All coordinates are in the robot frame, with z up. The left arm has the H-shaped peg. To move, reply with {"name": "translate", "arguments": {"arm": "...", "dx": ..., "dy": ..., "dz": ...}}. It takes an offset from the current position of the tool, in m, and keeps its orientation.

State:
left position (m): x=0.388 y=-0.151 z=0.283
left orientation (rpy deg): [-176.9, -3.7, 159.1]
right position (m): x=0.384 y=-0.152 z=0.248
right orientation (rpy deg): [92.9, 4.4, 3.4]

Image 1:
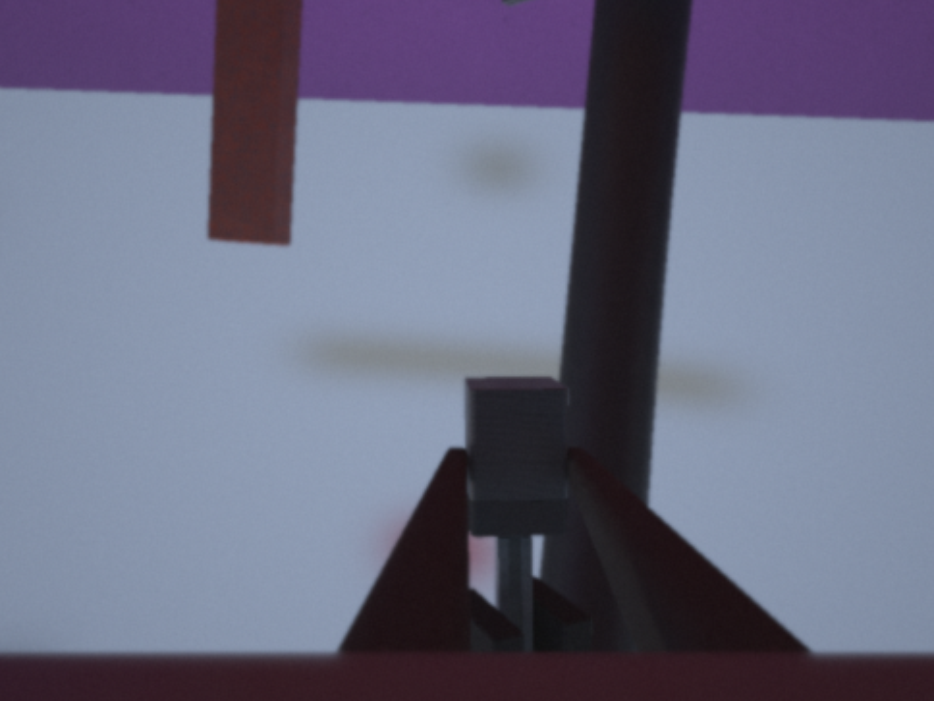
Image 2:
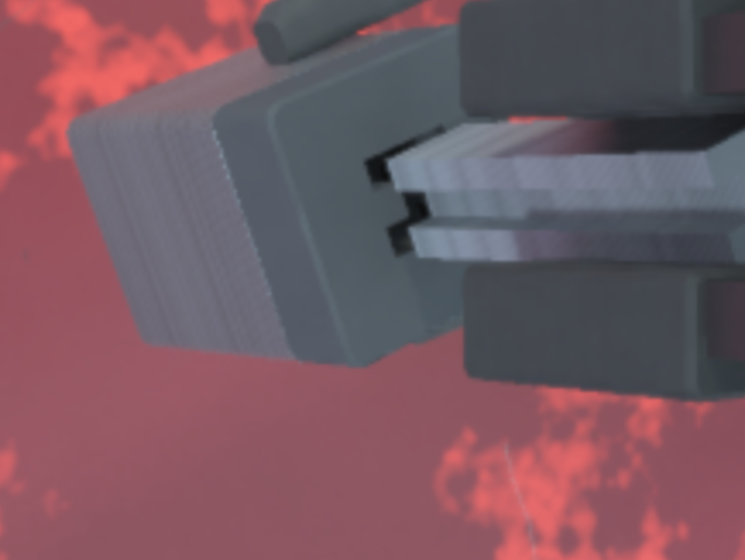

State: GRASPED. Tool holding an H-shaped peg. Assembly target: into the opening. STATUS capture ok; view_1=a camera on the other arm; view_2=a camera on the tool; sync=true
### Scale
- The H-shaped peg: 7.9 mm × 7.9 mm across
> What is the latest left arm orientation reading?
[-176.9, -3.7, 159.1]
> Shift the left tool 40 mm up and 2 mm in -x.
{"name": "translate", "arguments": {"arm": "left", "dx": -0.002, "dy": 0.000, "dz": 0.040}}
